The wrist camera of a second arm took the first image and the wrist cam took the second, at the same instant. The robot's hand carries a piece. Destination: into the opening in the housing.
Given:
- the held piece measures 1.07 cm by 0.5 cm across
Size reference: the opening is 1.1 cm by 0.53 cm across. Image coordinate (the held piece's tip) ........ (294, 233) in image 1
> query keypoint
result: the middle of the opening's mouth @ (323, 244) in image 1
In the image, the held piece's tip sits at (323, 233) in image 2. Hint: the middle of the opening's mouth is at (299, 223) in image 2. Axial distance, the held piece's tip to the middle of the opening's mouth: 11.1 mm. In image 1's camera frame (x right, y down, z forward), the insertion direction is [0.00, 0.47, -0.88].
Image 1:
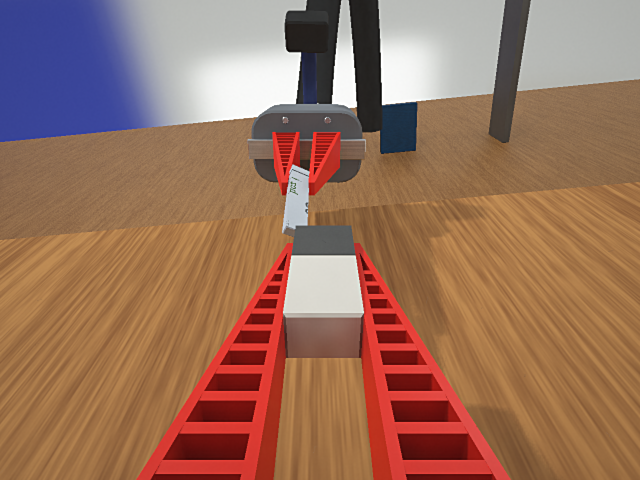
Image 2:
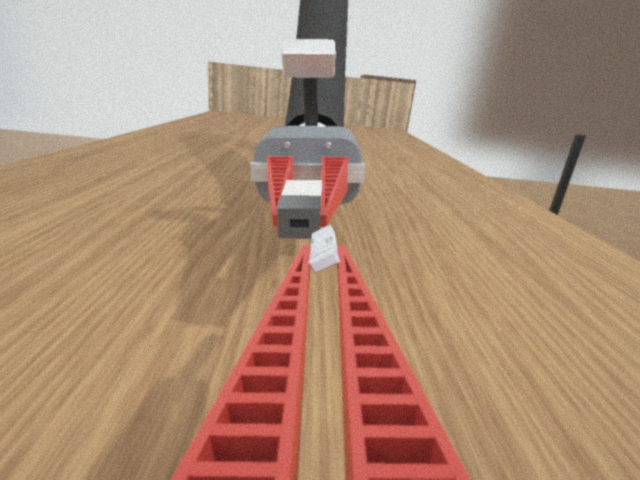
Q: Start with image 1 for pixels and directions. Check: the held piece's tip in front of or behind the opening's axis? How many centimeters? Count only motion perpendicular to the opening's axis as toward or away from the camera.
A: Behind, 0.2 cm

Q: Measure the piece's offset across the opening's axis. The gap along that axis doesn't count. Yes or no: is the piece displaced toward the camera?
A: No

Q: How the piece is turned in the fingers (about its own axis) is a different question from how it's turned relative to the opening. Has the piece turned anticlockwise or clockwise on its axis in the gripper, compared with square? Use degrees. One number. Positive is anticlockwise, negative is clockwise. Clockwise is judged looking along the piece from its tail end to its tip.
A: 26

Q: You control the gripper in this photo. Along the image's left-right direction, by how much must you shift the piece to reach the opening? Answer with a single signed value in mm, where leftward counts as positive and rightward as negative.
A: -14 mm

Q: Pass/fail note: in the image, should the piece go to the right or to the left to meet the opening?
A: To the right

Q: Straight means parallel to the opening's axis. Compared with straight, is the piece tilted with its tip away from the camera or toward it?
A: It's tilted with its tip away from the camera.

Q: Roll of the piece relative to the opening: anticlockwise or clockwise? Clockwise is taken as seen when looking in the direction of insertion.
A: Anticlockwise

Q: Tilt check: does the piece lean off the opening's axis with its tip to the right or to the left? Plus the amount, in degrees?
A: Right, 1°
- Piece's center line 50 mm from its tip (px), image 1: (299, 177)
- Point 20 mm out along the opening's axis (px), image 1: (323, 224)
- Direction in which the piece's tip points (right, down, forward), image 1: [0.01, 0.64, -0.76]
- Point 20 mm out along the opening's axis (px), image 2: (296, 238)
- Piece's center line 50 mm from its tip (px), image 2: (324, 257)
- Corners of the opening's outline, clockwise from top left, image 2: (289, 219), (308, 219), (309, 228), (289, 228)
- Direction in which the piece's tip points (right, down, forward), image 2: [-0.01, -0.20, 0.98]
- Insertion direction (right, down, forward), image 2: [0.00, -0.40, 0.92]
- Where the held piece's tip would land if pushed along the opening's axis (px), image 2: (323, 225)
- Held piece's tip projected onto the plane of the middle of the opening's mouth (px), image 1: (292, 245)
